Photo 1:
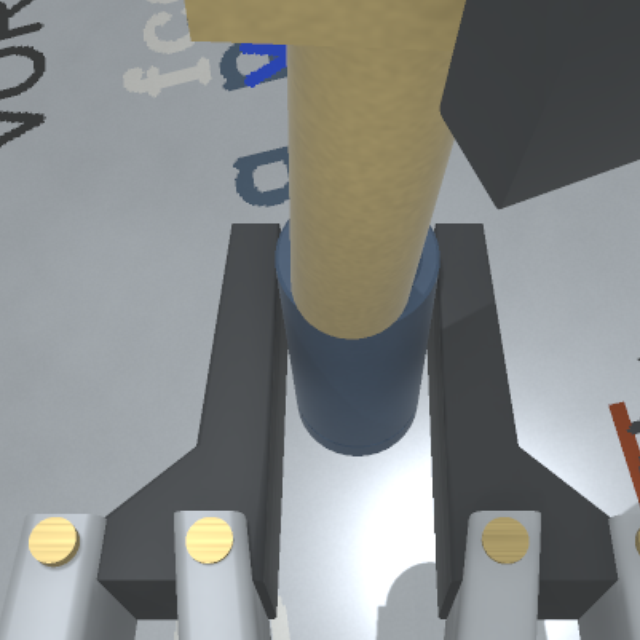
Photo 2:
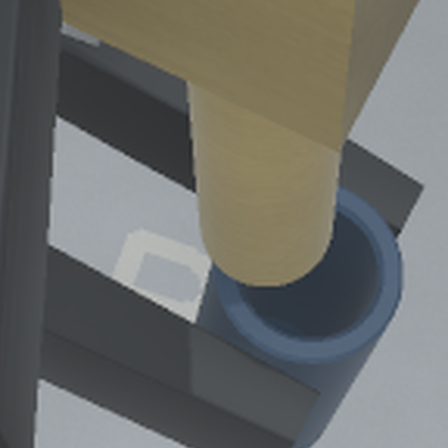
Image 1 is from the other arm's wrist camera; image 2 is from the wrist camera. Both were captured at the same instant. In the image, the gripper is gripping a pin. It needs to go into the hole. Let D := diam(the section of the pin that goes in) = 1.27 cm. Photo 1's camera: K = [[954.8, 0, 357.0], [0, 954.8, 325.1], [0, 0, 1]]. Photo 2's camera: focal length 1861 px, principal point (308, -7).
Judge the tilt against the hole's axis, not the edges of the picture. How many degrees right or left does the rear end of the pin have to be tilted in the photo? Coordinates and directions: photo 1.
3° left.
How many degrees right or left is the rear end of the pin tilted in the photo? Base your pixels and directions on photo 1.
3° right.
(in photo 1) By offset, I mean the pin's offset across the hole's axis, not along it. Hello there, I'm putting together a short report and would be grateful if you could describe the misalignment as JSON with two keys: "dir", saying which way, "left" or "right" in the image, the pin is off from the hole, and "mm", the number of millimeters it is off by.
{"dir": "left", "mm": 1}
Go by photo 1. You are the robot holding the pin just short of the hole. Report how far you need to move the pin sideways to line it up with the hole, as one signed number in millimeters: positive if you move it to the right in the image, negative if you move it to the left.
+1 mm
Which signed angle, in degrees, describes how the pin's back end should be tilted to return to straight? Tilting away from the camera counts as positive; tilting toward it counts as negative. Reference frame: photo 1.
+6°
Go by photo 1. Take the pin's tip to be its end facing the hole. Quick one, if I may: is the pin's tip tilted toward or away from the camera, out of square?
Away
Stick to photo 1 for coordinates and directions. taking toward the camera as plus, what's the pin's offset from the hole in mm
+6 mm
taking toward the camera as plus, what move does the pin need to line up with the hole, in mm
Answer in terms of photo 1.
-6 mm
